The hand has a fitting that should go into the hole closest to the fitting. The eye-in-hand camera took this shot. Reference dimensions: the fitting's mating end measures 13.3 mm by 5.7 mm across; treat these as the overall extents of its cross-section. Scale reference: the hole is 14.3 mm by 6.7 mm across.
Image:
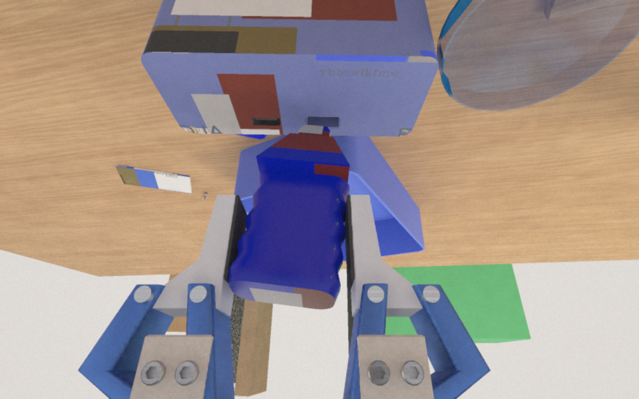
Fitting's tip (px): (316, 129)
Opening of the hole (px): (323, 122)
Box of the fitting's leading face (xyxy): [304, 124, 327, 134]
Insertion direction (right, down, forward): [0.01, -0.90, 0.44]
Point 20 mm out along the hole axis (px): (322, 161)
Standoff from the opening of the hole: 3.4 mm
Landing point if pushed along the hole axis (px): (316, 123)
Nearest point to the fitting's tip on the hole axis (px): (323, 128)

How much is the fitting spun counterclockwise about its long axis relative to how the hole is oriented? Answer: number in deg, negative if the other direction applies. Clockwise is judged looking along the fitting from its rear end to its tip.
1.2

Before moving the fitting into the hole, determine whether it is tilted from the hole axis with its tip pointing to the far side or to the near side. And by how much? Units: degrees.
Far side, 11.1°

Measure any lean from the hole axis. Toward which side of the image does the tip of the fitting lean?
Right

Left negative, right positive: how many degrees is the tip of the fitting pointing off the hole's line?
6.6°

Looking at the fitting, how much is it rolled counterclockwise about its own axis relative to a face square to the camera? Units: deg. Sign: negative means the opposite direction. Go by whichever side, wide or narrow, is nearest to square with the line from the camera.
9.5

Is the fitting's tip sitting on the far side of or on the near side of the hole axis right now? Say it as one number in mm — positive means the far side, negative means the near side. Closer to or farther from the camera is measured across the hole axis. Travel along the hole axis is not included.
0.5

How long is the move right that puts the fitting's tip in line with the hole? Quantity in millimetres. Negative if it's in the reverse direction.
3.0

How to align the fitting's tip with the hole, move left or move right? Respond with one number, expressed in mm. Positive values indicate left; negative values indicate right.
-3.0
